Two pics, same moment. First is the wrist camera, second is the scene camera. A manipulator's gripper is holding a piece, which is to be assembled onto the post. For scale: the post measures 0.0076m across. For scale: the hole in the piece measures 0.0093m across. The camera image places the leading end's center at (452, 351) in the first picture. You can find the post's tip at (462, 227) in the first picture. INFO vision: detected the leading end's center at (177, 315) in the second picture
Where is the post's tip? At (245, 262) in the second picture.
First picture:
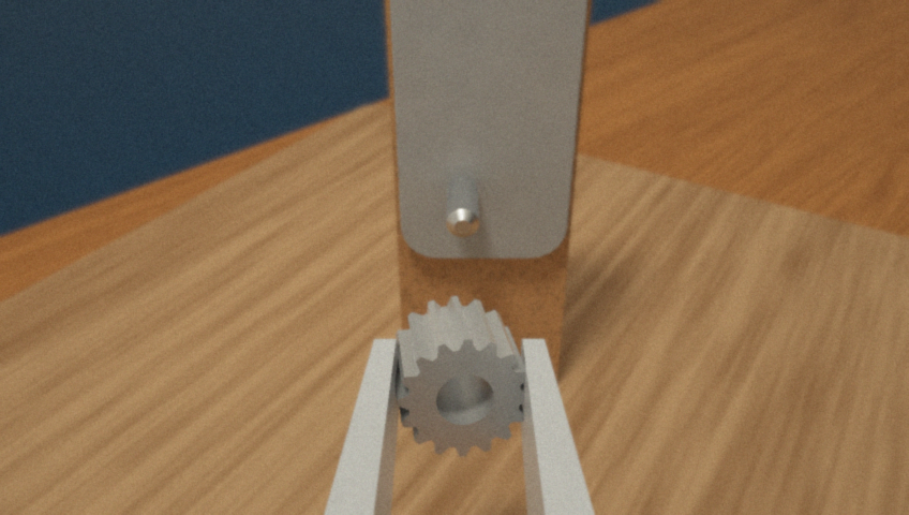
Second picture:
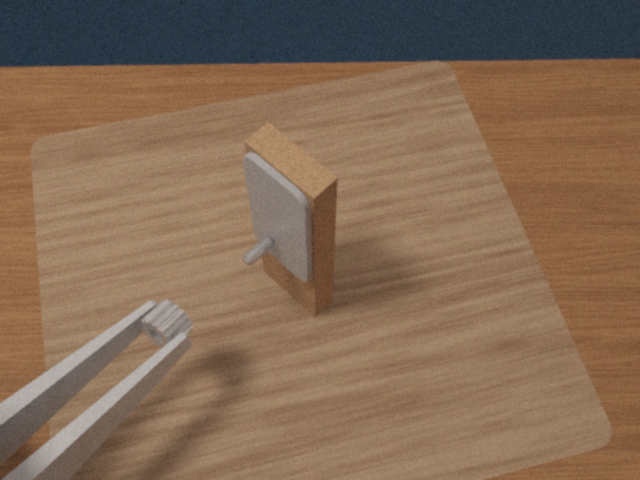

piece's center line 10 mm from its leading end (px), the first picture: (460, 380)
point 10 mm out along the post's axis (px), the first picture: (462, 251)
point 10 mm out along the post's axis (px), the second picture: (231, 274)
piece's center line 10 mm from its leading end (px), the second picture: (164, 328)
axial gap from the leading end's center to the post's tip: 45.5 mm
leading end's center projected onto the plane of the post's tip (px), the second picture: (242, 258)
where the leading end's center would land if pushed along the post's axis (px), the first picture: (453, 220)

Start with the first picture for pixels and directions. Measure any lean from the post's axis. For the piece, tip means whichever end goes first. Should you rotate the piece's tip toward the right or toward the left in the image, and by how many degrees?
Toward the right, 7.8°

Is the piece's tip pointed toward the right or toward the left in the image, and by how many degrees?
Toward the left, 7.8°

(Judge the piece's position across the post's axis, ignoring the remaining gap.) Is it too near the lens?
Yes

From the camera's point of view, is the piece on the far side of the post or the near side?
The near side

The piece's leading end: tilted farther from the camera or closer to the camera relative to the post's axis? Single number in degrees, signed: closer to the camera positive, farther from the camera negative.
-11.5

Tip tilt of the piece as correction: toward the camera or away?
As correction, the tip should be tilted 11.5° toward the camera.
